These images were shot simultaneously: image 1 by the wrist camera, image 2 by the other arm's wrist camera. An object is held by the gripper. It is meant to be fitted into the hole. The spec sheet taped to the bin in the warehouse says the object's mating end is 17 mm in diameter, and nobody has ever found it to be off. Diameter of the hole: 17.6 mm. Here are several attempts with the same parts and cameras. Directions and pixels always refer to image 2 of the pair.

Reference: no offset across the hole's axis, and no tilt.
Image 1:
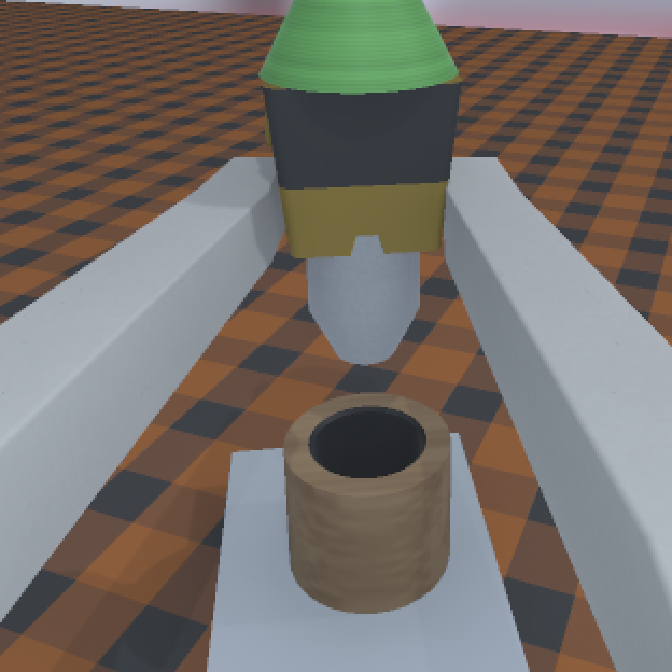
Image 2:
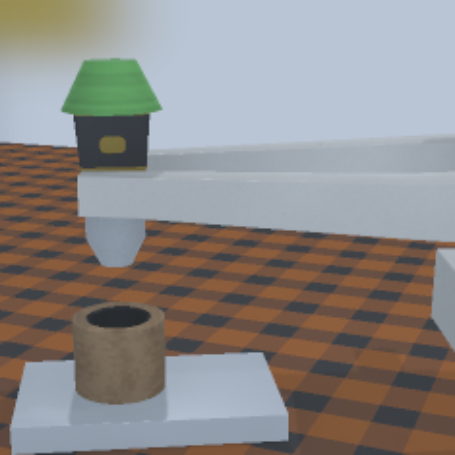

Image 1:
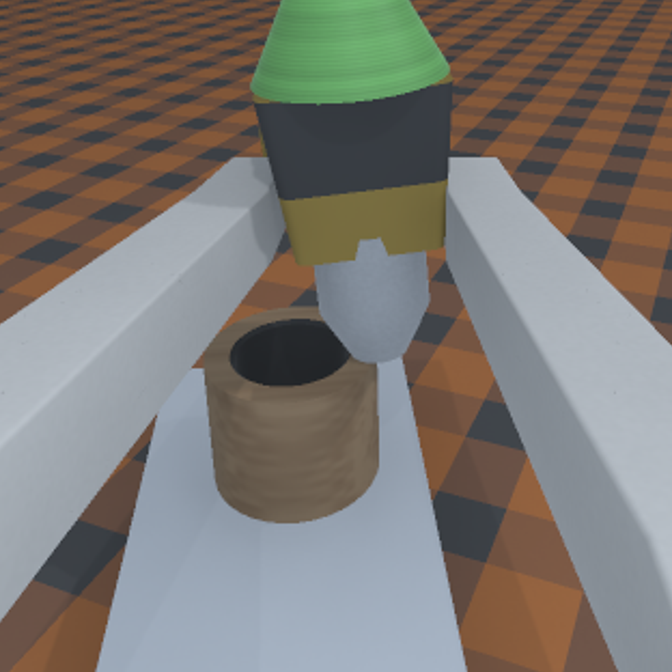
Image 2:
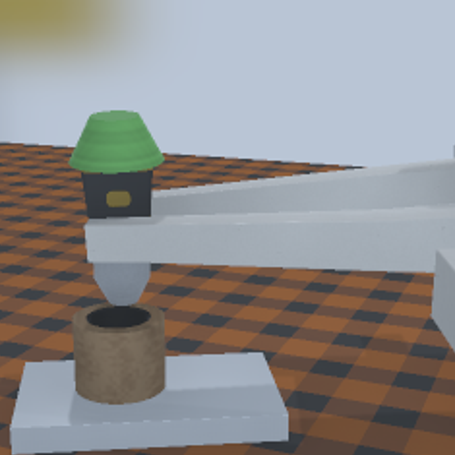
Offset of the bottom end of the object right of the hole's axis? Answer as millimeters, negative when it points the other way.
+1.6
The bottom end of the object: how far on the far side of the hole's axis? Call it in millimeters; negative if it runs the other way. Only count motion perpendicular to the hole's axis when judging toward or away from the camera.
+13.7
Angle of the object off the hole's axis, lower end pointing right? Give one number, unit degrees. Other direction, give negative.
+1
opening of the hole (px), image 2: x=118, y=316
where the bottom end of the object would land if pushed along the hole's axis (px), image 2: x=123, y=301

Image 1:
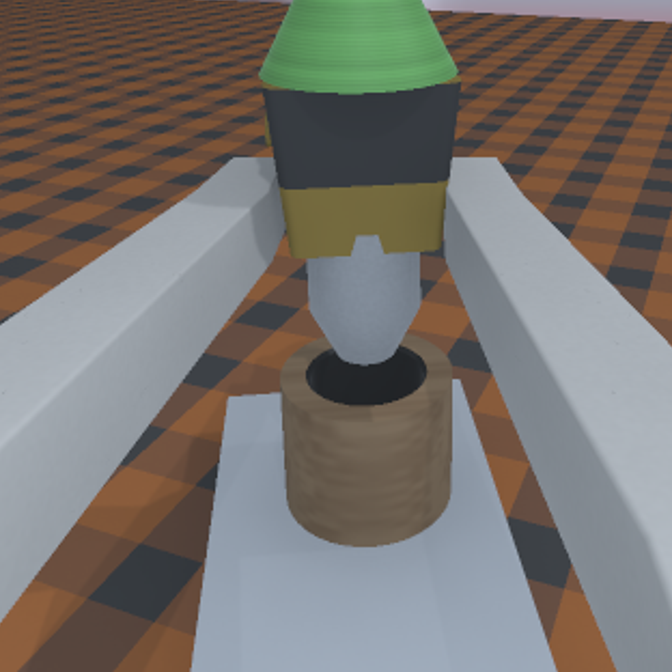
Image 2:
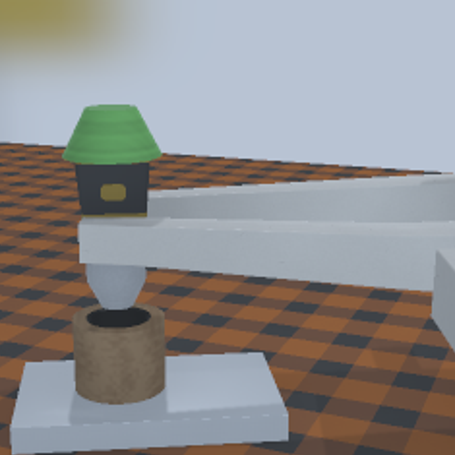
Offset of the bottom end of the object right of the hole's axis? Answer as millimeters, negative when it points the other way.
-0.2
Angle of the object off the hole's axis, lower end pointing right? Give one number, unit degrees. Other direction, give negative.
0
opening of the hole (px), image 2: x=118, y=316
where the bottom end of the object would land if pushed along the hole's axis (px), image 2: x=117, y=316

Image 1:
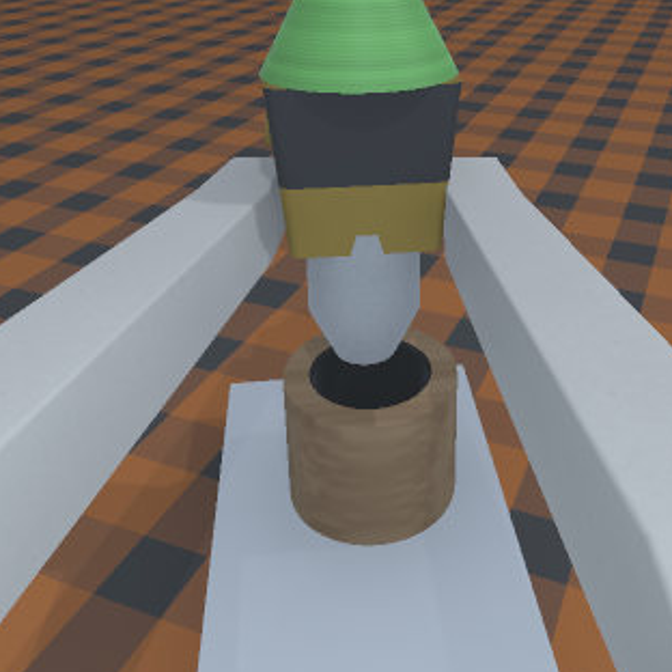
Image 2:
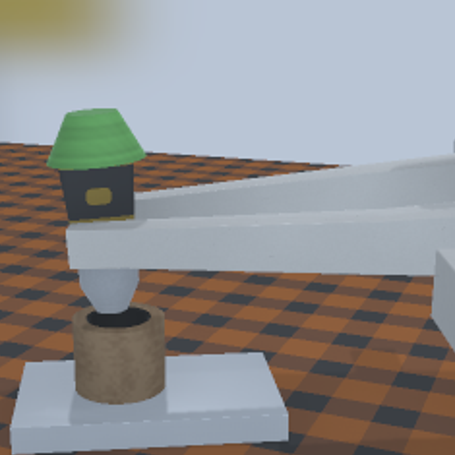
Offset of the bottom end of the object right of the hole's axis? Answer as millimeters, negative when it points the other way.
-1.7
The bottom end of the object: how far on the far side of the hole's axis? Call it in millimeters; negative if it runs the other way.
-0.6
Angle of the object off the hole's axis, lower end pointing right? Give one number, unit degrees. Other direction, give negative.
+4
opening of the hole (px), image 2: x=118, y=316
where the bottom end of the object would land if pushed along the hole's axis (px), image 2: x=112, y=317

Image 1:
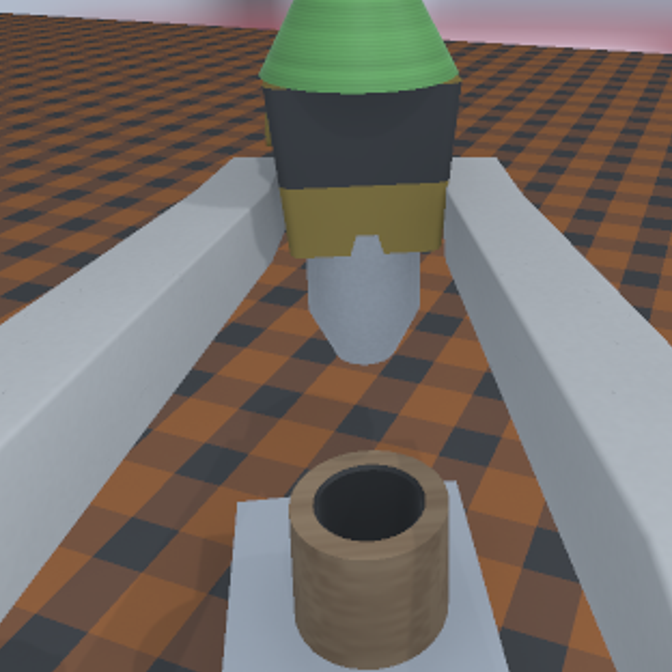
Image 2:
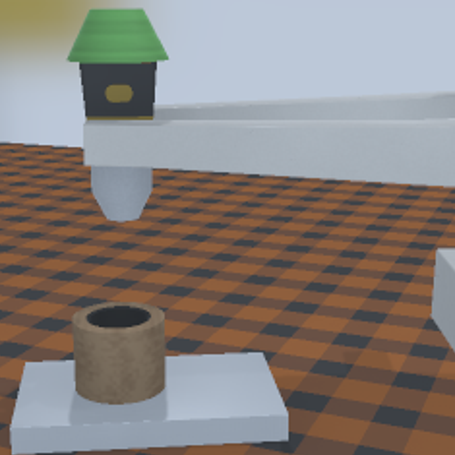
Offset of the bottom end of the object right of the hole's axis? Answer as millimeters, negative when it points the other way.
+2.1
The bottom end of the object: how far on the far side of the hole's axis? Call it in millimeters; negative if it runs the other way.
-0.2
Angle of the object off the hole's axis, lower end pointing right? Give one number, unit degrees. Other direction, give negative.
0
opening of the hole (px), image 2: x=118, y=316
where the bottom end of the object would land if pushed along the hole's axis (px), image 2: x=125, y=316

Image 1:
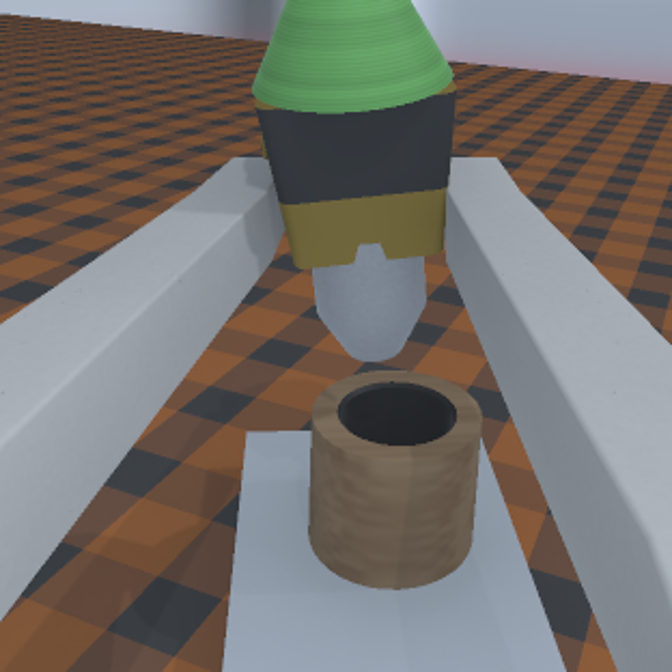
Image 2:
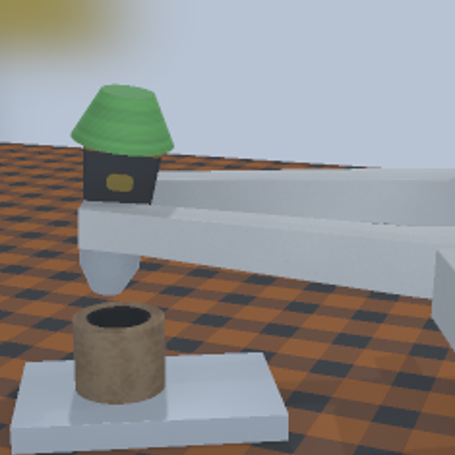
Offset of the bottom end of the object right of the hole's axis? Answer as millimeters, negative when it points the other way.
-3.2
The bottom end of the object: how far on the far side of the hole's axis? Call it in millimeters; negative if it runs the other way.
-3.7
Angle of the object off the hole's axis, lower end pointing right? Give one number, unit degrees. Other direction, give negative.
-8
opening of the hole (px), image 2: x=118, y=316
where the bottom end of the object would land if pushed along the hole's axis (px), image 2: x=107, y=321
